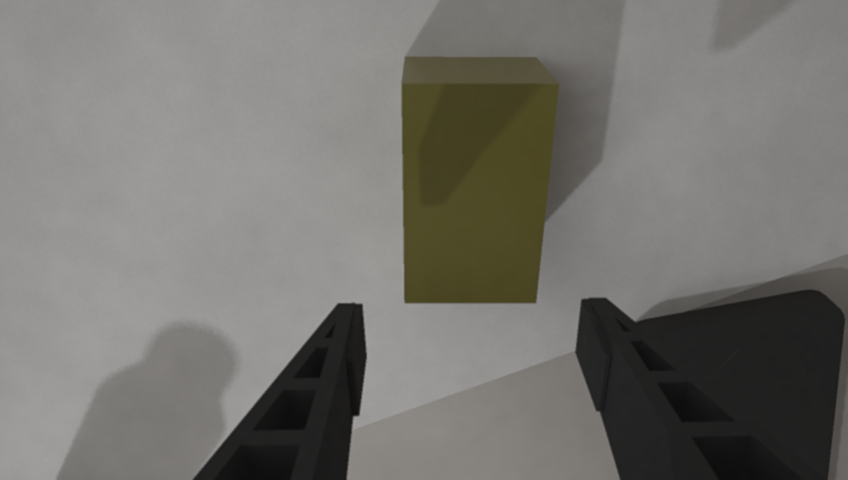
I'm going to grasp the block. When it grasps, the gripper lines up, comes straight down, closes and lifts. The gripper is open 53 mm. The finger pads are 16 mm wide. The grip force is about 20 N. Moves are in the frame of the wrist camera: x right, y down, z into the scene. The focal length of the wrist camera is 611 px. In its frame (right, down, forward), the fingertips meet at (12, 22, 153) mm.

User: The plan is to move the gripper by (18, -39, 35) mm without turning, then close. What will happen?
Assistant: A finger hits the block on the way in.

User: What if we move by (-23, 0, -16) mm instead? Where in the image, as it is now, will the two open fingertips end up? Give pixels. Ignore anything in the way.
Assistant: (257, 340) and (493, 335)

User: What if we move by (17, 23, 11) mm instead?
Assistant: (432, 408) and (630, 404)
